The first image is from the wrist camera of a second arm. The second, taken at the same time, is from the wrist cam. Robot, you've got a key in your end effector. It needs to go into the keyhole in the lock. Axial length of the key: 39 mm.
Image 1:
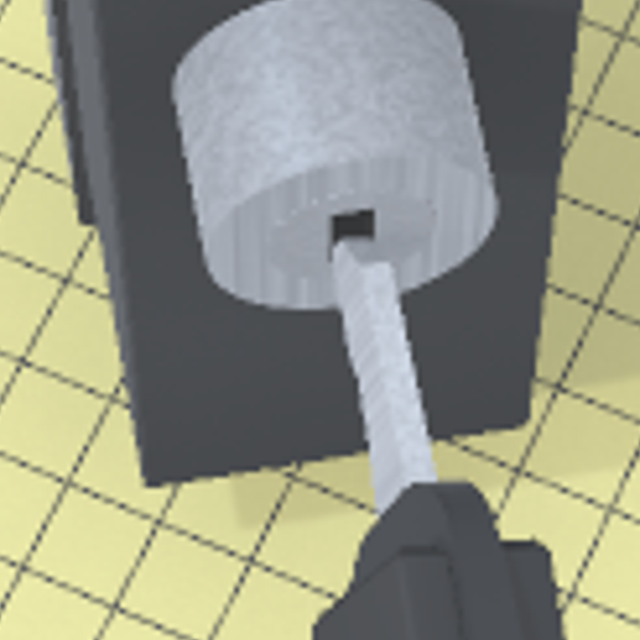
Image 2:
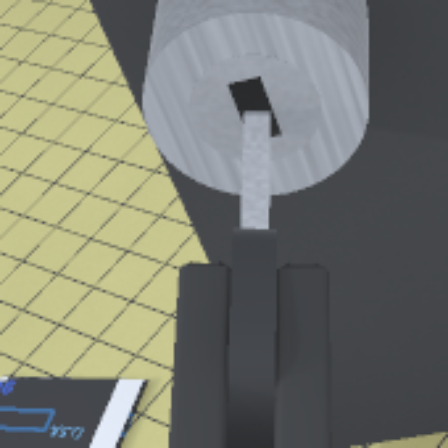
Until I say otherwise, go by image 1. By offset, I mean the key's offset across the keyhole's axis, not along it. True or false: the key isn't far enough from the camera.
False
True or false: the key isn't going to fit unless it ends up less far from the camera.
True
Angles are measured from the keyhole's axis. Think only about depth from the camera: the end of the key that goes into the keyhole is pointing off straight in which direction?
Toward the camera
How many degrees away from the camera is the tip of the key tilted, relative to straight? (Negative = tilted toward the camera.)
-3.8°
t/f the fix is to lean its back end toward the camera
true
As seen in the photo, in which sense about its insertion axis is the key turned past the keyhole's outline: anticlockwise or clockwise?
clockwise
